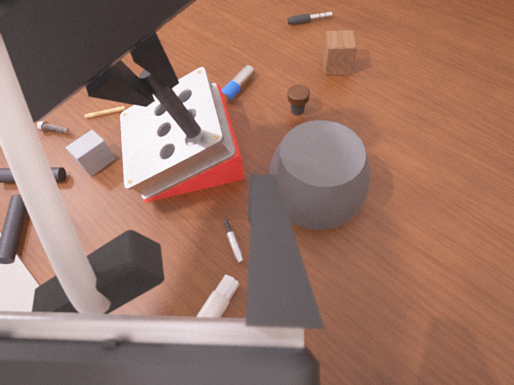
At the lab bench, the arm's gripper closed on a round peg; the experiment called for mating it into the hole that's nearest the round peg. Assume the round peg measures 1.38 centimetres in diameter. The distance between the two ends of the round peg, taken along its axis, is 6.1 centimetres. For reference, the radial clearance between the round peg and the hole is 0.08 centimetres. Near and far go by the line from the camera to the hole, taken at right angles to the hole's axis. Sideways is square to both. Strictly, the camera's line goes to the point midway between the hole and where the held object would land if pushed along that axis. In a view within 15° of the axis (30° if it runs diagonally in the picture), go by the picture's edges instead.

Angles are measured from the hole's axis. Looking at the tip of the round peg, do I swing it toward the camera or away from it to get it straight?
Away
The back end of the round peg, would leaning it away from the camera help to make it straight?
No
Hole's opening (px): x=192, y=137
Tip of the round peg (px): x=194, y=132
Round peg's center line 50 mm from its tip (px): x=156, y=83
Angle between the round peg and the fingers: 21 degrees
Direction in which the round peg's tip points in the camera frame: [0.41, 0.57, 0.71]
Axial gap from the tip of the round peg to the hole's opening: 0.42 cm
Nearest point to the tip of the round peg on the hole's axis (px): x=190, y=134
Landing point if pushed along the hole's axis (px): x=196, y=135
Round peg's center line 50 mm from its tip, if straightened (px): x=155, y=93
